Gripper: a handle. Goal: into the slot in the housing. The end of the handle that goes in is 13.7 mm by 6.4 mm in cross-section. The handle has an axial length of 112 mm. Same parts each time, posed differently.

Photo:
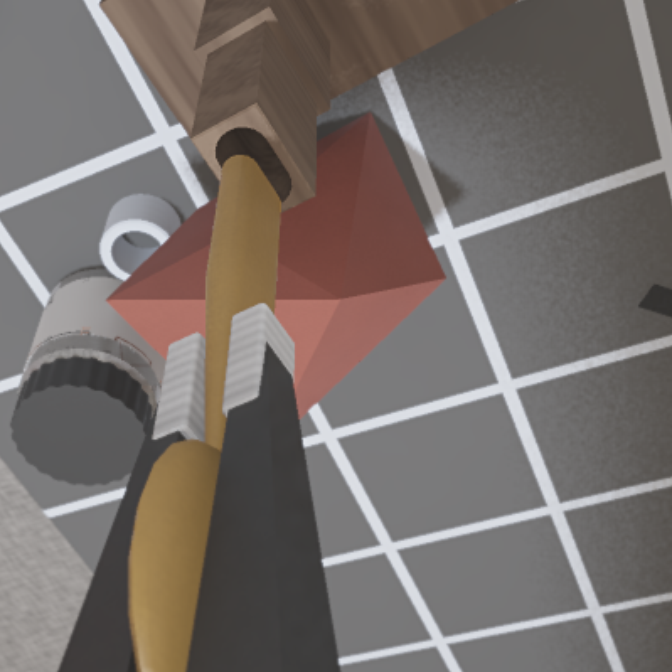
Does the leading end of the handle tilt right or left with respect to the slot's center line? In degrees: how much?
0°

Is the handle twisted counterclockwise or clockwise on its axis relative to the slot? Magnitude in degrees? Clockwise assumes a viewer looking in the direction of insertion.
0°

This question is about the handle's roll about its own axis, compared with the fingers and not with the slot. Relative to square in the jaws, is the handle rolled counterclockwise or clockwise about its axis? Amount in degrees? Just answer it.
0°

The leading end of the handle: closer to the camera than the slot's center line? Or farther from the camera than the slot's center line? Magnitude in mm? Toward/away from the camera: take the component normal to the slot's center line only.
0.0 mm

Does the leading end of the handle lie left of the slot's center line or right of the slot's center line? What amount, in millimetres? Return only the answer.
0.0 mm

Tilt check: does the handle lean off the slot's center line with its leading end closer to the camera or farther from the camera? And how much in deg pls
0°

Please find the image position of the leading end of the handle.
(253, 176)

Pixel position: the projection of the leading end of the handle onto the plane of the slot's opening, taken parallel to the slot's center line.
(253, 168)

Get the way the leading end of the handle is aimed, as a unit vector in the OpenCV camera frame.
[0.10, -0.64, 0.76]

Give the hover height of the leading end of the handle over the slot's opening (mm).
2.7

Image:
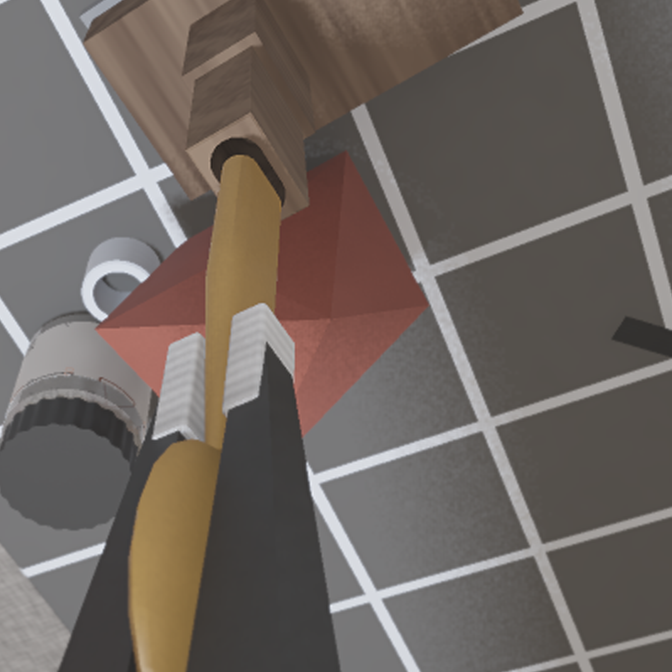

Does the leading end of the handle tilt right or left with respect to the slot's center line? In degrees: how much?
3° right

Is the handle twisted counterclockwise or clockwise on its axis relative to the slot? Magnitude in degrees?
0°

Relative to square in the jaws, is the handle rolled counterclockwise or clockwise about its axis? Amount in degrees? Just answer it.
0°

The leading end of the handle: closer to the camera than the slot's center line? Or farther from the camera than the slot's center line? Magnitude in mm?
2.5 mm closer

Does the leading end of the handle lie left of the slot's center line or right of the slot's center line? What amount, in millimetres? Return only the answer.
0.8 mm right

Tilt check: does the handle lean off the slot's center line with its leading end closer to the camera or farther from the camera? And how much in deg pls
5° closer

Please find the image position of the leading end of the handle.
(253, 176)

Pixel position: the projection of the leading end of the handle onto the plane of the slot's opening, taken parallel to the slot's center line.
(253, 166)

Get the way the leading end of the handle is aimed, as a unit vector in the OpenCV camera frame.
[0.10, -0.64, 0.76]

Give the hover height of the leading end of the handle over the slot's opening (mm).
4.3

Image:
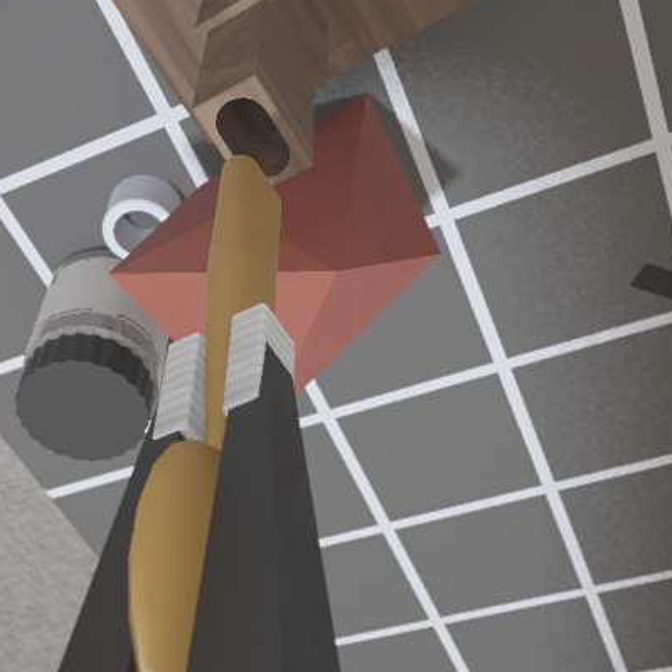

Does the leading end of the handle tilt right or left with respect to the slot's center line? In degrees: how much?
0°

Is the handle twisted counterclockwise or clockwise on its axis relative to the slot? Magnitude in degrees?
0°

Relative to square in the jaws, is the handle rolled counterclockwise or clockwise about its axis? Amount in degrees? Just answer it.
0°

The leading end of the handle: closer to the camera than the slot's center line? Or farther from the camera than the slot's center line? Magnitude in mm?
1.1 mm farther

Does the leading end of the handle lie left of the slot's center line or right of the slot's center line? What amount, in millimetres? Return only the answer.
0.7 mm right

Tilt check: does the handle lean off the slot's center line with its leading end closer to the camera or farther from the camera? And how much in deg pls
0°

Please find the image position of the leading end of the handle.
(253, 176)

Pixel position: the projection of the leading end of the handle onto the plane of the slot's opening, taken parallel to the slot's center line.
(256, 145)

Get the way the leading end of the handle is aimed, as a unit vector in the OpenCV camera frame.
[0.10, -0.64, 0.76]

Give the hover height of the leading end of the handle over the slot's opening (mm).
11.5

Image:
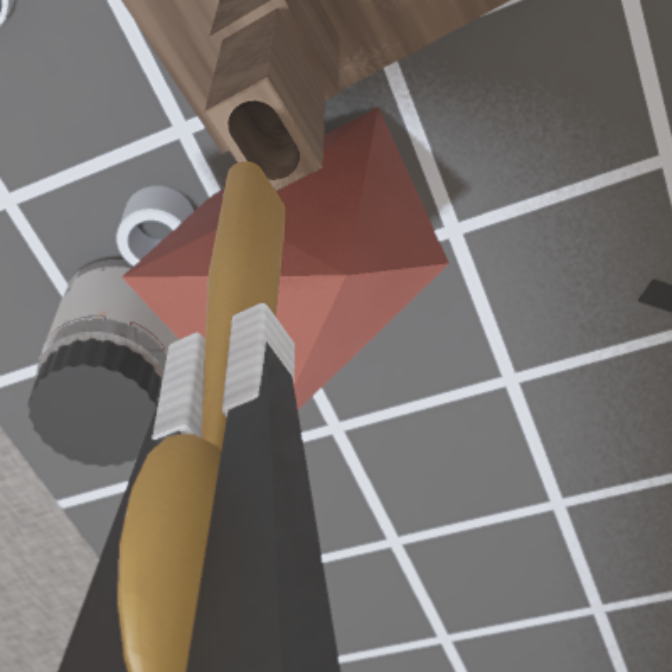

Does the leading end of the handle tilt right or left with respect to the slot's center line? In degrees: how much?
0°

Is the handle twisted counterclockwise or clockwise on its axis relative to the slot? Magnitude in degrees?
0°

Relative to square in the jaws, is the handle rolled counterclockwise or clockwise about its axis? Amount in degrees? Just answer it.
0°

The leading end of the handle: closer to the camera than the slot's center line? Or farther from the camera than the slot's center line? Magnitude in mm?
0.0 mm

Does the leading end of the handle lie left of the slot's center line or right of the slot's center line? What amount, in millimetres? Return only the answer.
0.0 mm

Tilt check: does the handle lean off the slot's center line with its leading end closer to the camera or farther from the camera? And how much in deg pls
0°

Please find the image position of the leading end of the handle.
(258, 183)

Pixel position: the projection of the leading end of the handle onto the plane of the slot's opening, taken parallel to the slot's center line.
(264, 141)

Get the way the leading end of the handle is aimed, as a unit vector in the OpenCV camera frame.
[0.12, -0.62, 0.78]

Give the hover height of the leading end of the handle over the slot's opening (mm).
16.5

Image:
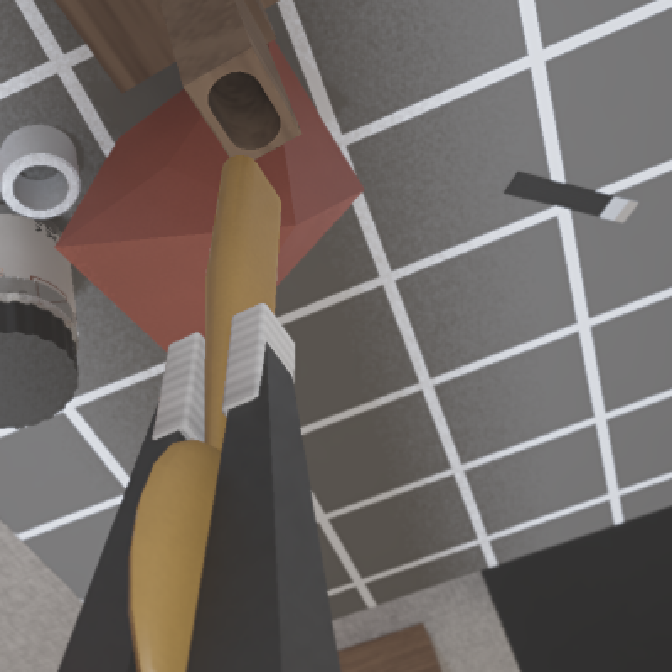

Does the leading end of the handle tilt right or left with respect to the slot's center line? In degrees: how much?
12° right

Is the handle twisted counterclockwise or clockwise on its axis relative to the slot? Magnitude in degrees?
4° counterclockwise

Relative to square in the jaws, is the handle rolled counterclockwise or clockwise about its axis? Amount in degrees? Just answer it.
0°

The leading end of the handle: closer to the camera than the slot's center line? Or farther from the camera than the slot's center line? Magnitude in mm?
5.9 mm farther

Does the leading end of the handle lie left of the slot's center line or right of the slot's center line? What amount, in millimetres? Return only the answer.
2.1 mm left

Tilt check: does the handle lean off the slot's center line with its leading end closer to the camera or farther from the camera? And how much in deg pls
10° farther

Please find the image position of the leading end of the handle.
(253, 176)

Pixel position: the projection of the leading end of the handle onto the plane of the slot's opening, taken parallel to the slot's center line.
(242, 142)

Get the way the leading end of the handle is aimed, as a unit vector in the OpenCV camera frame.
[0.10, -0.64, 0.76]

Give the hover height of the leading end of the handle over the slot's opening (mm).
10.4
